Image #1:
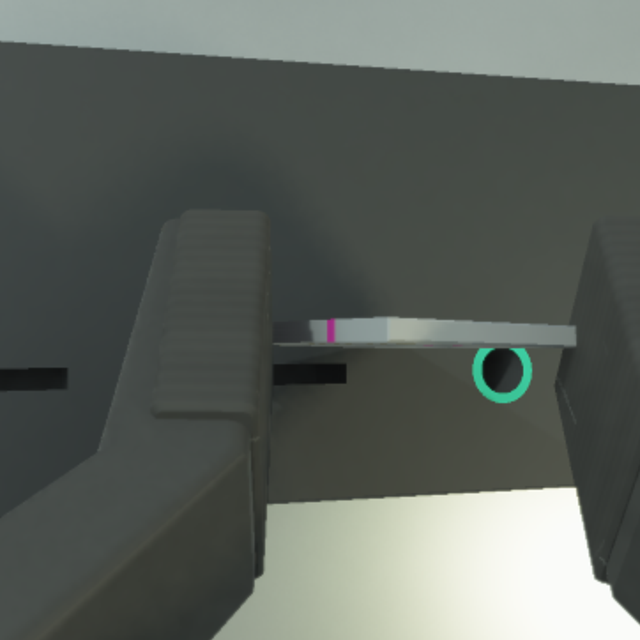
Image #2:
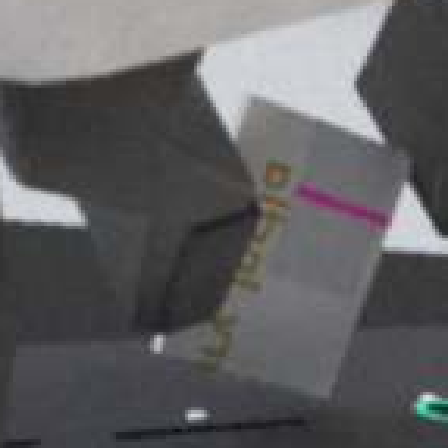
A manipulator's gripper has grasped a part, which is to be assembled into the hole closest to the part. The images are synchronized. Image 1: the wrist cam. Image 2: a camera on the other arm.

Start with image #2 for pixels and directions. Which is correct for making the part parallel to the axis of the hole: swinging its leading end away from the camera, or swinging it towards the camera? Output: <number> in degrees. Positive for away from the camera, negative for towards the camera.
7

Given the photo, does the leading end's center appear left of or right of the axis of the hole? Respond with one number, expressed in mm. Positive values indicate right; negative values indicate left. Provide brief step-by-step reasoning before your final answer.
Leading end at (241, 376), hole at (212, 428)
Gap along the axis ≈ 4.7 mm
Pushed straight in, it lands at (238, 413)
Its miss has a component of 24.8 px right
Scale that way ≈ 8.5 px/mm
Offset = 24.8 / 8.5 = 2.9 mm
Final answer: 2.9

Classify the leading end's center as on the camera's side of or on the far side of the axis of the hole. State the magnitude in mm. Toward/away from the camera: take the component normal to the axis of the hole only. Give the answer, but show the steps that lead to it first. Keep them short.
Image #2: leading end at (241, 376), hole at (212, 428)
Image #1: leading end at (305, 336), hole at (248, 375)
Let g be the gap along the axis, d the offset away from image #2's camera, and s the offset to the right in image #2
s ≈ 2.9 mm
In image #2 it looks 6.4 mm out along the axis: 0.95 g + 0.31 d = 6.4
In image #1 it looks -4.7 mm across the axis (down is positive): -0.91 d + 0.42 s = -4.7
Solving: g = 4.6 mm, d = 6.5 mm
Final answer: 6.5 mm to the far side

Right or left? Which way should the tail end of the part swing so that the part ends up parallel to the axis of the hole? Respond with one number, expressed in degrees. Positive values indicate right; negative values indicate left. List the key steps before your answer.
Leading end at (241, 376)
30 mm back along its center line: (326, 139)
If it were straight, that would be at (262, 127)
The difference has a component of 65.7 px right
At about 8.48 px/mm, that's 65.7 / 8.48 = 7.7 mm
Its tail end leans asin(7.7 / 30) = 15° that way, so its leading end points left
Final answer: -15

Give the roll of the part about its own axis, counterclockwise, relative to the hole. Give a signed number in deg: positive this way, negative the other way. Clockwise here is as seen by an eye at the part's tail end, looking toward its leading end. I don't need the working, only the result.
-2
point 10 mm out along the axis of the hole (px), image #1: (269, 376)
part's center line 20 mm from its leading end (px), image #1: (411, 334)
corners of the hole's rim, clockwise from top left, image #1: (145, 366), (346, 362), (346, 383), (145, 388)
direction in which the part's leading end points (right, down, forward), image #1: [-0.56, 0.08, 0.83]
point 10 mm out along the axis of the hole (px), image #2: (218, 344)
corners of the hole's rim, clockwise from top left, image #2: (110, 432), (298, 418), (308, 424), (118, 439)
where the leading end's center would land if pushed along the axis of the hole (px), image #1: (294, 337)
